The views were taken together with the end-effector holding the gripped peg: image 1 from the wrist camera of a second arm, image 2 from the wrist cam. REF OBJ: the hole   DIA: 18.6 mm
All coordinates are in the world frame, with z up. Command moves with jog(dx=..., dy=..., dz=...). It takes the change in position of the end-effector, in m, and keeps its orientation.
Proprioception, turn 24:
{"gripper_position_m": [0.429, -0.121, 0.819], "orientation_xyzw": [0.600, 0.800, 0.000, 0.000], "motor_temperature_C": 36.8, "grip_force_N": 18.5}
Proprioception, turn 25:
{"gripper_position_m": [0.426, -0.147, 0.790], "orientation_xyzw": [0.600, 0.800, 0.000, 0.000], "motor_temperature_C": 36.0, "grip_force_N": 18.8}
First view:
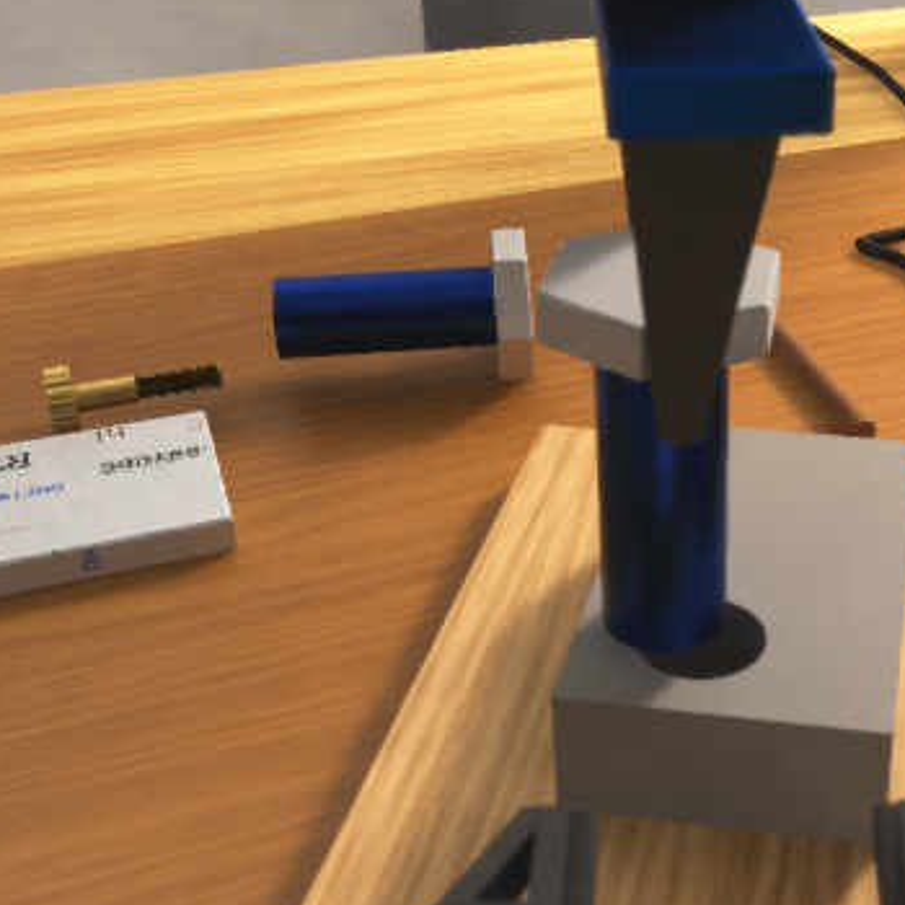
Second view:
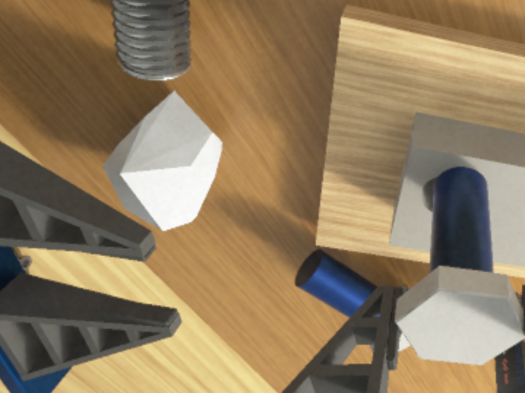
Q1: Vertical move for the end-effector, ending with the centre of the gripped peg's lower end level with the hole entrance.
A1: jog(dx=0.000, dy=0.000, dz=-0.001)
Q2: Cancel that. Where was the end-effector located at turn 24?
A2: [0.429, -0.121, 0.819]
